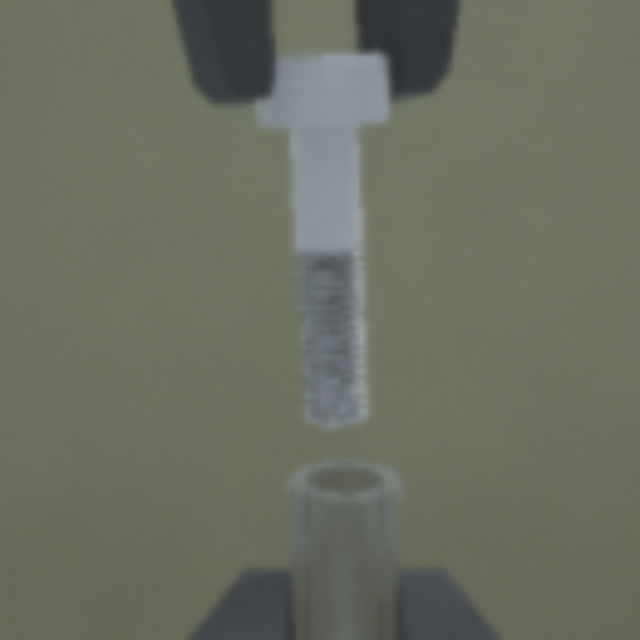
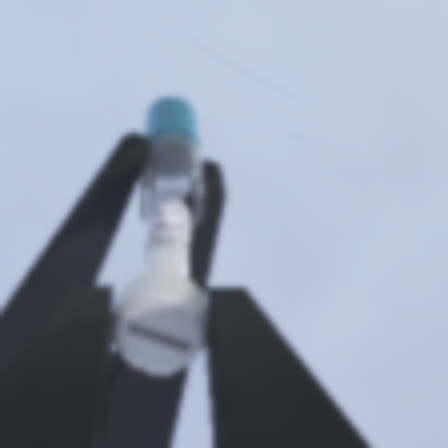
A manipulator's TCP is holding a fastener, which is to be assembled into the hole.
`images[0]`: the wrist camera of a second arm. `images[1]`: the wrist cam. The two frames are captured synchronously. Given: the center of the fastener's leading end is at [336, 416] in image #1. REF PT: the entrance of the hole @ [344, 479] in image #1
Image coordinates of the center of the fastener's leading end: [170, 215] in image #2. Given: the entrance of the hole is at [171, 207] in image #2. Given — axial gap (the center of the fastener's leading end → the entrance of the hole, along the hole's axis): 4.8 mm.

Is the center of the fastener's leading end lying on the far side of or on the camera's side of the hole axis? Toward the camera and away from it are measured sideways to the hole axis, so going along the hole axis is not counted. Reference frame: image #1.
far side

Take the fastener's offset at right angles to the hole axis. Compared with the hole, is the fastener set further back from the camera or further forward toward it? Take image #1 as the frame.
Further back

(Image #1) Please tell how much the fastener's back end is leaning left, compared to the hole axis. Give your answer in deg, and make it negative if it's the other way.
2.3

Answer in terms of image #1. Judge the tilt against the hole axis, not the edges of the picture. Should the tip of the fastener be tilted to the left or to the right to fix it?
The tip should be tilted to the left.

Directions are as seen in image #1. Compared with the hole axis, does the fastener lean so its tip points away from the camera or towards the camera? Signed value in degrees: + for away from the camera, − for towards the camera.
0.9
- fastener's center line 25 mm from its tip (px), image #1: [322, 85]
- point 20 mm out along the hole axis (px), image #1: [344, 220]
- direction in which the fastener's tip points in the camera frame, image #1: [0.04, 0.96, 0.26]
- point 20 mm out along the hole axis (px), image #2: [172, 286]
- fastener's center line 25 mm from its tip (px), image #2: [160, 325]
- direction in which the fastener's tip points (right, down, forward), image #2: [0.05, -0.34, 0.94]
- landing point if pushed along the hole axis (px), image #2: [170, 199]
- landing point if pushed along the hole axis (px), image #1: [336, 474]
